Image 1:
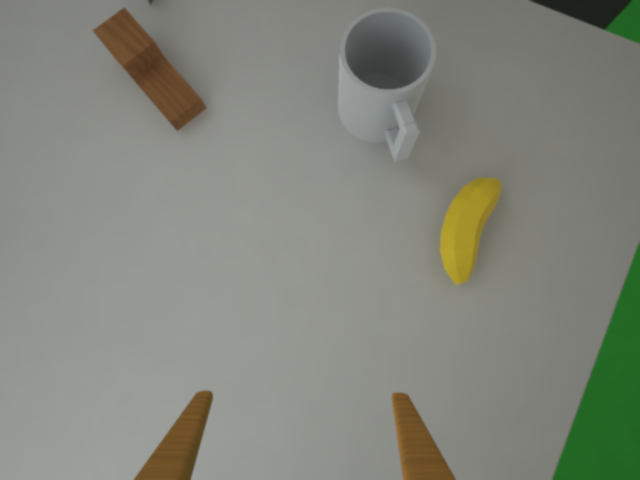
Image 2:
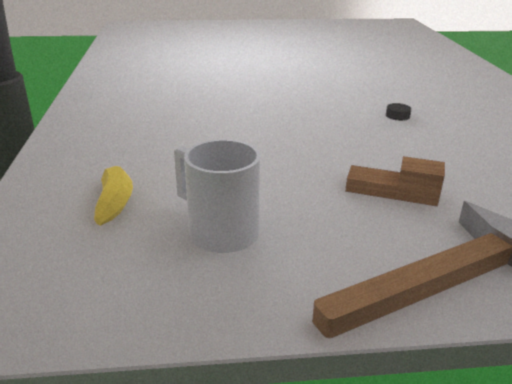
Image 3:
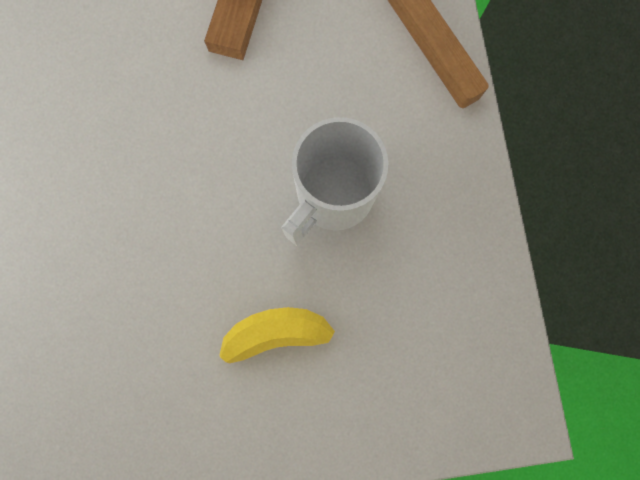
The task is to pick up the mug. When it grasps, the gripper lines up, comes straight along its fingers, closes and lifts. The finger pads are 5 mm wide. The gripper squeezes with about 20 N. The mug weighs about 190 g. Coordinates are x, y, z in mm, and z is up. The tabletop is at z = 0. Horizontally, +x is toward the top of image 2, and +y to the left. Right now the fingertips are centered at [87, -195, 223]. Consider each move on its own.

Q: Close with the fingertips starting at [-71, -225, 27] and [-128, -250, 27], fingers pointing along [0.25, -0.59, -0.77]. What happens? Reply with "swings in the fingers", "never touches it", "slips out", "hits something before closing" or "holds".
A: hits something before closing

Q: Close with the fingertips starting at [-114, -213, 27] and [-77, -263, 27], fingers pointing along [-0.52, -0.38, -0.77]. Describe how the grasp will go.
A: It's held firmly, and lifts cleanly.

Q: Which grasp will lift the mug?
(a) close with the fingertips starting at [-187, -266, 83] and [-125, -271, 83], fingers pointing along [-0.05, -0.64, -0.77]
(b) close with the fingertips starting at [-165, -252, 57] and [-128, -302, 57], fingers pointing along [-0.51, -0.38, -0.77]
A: (a)
